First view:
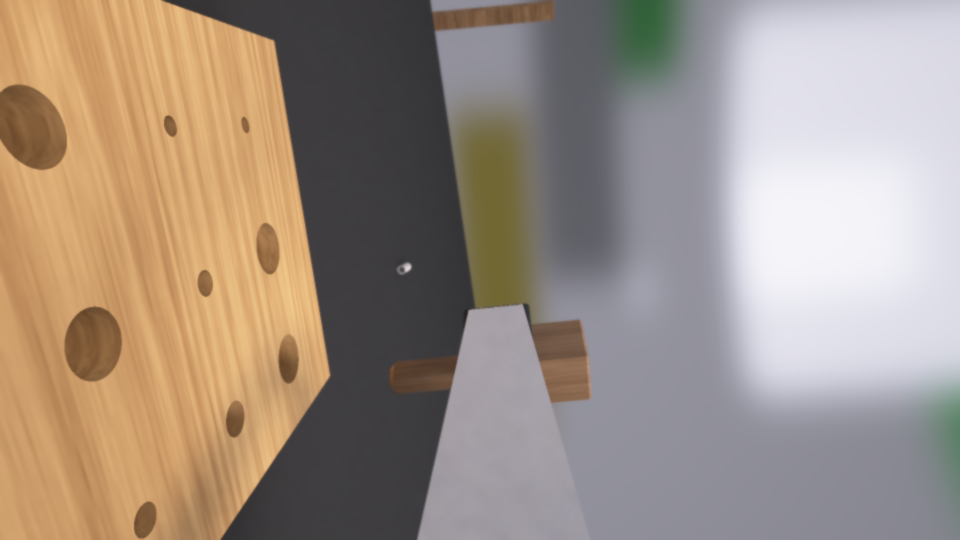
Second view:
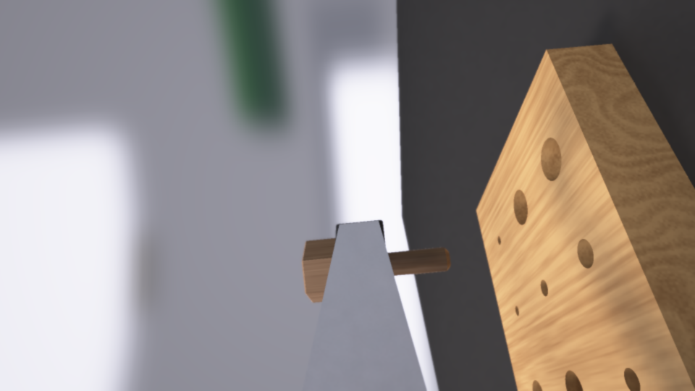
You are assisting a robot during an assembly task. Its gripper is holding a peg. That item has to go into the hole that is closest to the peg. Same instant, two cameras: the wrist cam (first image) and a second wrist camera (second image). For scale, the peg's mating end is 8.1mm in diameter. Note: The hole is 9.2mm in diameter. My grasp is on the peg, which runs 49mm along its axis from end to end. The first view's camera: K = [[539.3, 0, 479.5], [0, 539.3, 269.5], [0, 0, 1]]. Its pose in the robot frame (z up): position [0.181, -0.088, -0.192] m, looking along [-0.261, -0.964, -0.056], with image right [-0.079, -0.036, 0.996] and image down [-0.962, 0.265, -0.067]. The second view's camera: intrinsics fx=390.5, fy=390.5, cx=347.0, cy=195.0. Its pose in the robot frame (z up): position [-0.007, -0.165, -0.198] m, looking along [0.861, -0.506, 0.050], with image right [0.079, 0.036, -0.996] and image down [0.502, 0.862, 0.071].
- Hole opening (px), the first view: (235, 418)
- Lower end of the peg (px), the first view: (392, 378)
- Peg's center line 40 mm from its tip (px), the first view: (550, 363)
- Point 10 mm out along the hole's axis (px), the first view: (273, 416)
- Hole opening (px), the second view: (585, 253)
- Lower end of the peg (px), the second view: (448, 258)
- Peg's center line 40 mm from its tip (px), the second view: (332, 269)
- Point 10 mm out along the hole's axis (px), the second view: (552, 255)
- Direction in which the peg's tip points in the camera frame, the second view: [0.99, -0.11, -0.08]
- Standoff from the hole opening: 40.8 mm
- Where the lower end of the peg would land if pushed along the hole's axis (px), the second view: (572, 251)
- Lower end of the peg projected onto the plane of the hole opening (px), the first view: (237, 387)

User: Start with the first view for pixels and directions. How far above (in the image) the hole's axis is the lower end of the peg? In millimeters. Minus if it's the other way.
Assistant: 7.9

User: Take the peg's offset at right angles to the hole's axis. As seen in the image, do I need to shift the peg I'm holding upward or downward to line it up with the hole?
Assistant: downward

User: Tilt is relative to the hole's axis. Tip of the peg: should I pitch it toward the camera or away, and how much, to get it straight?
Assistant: Toward, 2°

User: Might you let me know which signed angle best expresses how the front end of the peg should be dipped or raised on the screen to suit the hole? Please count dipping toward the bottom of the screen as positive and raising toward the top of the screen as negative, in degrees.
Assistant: -2°

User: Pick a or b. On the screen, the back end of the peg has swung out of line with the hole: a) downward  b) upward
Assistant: b
